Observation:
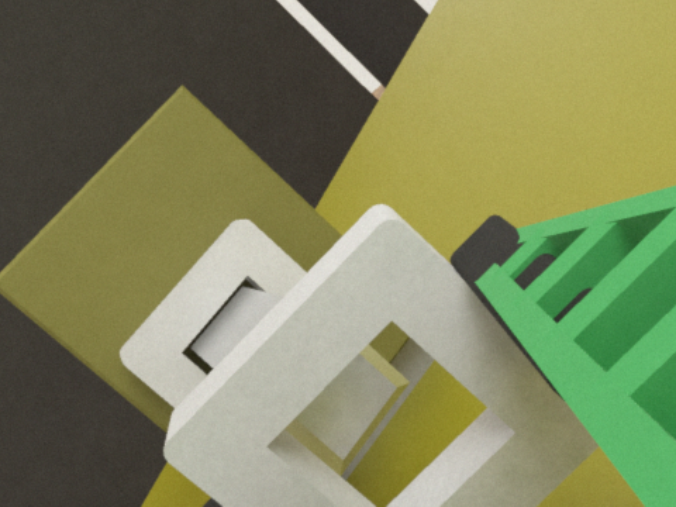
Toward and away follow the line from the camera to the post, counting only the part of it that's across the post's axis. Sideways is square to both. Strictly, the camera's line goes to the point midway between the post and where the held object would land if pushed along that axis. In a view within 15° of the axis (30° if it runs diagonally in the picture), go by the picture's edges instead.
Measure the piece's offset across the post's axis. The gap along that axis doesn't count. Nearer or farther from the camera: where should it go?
nearer
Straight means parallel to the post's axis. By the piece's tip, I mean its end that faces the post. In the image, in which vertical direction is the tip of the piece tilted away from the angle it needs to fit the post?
Up
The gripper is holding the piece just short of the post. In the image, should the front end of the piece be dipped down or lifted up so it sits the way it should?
down
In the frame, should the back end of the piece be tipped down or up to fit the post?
up
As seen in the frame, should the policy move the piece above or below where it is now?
Below
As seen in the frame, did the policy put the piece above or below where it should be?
Above
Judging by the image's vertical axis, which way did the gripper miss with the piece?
Up
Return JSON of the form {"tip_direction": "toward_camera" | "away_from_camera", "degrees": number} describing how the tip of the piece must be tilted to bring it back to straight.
{"tip_direction": "toward_camera", "degrees": 3.8}
